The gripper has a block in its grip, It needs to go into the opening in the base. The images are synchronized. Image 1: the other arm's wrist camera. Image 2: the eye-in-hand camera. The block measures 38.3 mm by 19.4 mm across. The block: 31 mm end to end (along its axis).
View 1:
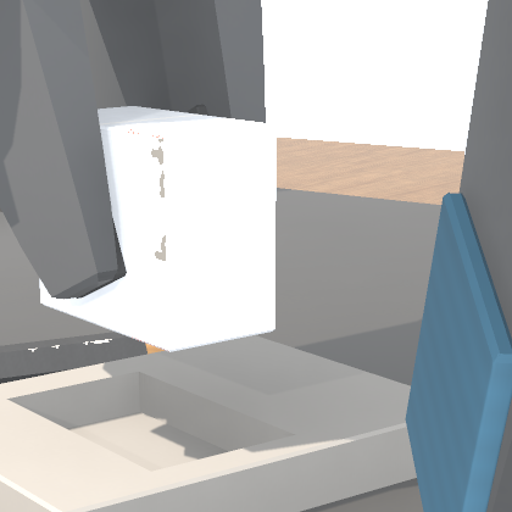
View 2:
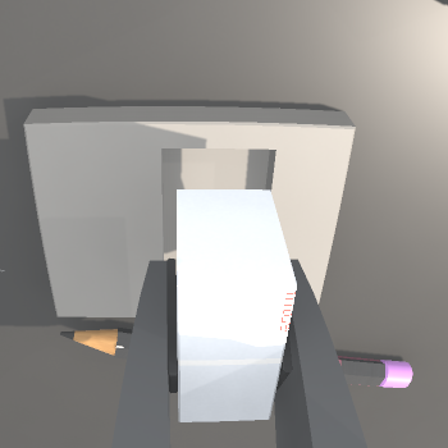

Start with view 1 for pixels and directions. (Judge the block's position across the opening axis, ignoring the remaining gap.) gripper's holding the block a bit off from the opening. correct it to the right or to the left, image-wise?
to the left
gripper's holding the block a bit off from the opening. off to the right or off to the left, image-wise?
to the right
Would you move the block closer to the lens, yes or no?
No
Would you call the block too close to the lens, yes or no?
Yes
